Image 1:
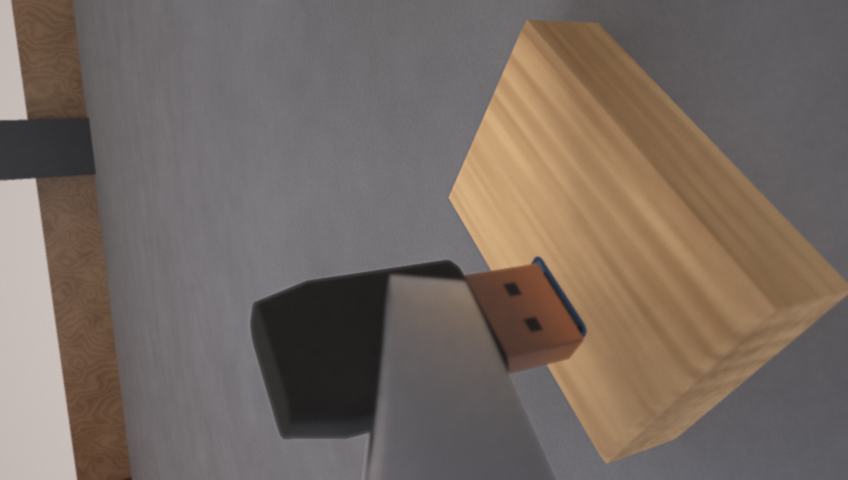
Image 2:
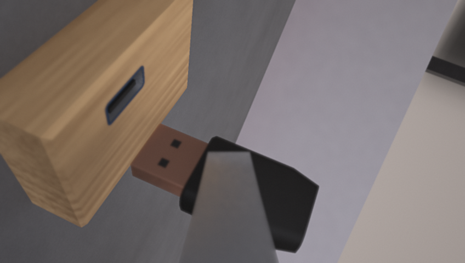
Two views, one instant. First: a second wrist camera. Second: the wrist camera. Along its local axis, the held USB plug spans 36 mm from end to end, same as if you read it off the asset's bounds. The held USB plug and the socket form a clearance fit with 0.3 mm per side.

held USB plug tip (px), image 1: (553, 309)
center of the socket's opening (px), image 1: (552, 304)
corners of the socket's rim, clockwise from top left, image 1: (538, 259), (584, 329), (567, 350), (524, 281)
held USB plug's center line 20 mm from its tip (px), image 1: (410, 339)
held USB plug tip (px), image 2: (145, 148)
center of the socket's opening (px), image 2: (126, 94)
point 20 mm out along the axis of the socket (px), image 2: (213, 132)
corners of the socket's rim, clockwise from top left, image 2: (142, 67), (143, 84), (109, 123), (106, 106)
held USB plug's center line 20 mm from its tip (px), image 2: (232, 186)
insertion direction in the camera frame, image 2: [-0.91, -0.39, 0.14]
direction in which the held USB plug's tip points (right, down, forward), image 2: [-0.92, -0.38, 0.14]
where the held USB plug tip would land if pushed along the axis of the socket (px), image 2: (115, 134)
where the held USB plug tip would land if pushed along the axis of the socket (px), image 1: (597, 300)

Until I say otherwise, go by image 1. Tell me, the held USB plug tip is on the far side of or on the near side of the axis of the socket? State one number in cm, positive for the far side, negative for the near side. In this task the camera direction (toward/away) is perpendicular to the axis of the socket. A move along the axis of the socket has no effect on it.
-0.93

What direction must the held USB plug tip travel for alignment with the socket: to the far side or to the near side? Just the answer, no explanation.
far side

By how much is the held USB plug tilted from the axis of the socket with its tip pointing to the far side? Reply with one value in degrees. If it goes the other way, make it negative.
-1

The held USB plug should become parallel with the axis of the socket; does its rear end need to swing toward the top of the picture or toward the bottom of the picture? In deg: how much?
0°
